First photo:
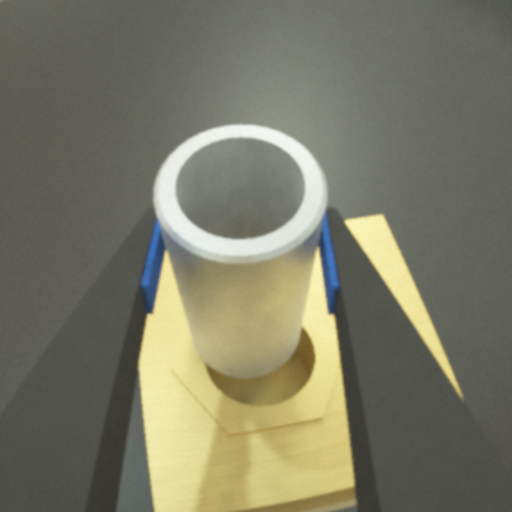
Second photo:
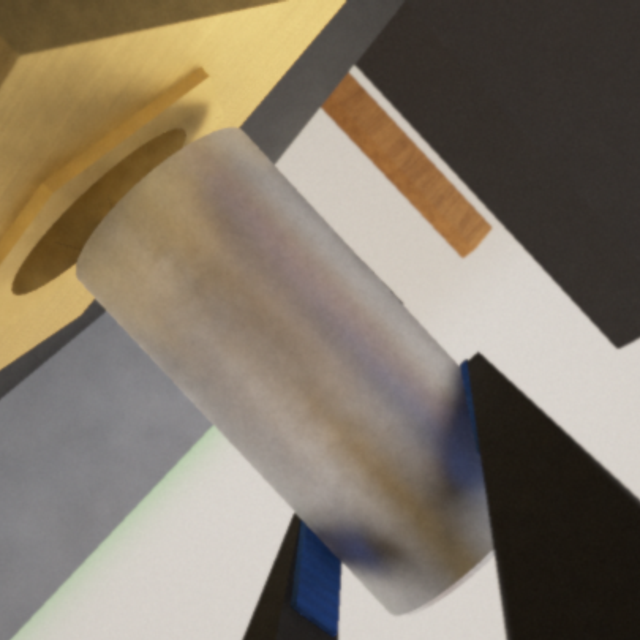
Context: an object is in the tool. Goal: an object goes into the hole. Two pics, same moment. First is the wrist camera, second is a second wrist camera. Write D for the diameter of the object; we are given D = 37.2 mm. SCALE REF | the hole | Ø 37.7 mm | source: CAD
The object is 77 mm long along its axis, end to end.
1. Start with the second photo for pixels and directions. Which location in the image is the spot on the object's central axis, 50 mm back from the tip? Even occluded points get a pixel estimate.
(365, 425)
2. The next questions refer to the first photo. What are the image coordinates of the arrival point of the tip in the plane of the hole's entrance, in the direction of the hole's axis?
(245, 333)
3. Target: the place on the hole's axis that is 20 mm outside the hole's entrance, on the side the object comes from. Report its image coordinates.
(261, 325)
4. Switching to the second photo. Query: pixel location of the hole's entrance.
(101, 213)
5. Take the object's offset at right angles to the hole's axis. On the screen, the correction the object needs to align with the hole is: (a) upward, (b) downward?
(b) downward
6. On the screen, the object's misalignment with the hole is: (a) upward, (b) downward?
(a) upward
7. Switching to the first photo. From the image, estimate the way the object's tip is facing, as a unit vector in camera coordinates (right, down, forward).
[0.00, 0.61, 0.79]
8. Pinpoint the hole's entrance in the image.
(260, 355)
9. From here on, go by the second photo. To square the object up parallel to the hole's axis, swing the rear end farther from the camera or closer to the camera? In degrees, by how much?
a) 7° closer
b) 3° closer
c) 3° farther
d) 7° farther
d
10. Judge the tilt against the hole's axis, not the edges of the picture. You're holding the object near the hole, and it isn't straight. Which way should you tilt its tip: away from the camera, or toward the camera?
toward
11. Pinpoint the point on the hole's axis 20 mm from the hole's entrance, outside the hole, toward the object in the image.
(192, 302)
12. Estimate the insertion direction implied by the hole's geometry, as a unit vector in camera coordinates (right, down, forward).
[-0.69, -0.70, -0.15]
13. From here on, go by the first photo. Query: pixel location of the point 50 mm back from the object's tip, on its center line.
(242, 250)
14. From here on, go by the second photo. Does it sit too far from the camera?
Yes.
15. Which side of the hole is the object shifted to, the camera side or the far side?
The far side, 6 mm.
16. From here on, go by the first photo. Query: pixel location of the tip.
(245, 325)
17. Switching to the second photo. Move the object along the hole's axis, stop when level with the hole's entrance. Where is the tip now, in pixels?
(141, 185)
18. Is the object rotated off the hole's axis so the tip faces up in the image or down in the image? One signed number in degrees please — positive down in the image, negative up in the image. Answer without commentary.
-2
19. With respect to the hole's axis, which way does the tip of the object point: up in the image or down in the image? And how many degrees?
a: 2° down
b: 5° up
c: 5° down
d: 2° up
d
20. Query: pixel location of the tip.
(163, 207)
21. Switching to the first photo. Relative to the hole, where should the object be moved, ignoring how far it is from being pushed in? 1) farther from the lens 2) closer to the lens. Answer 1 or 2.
2
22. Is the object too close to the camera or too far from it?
Too far
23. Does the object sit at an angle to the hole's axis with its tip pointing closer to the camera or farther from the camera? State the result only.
Farther
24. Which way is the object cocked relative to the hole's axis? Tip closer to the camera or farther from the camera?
Farther
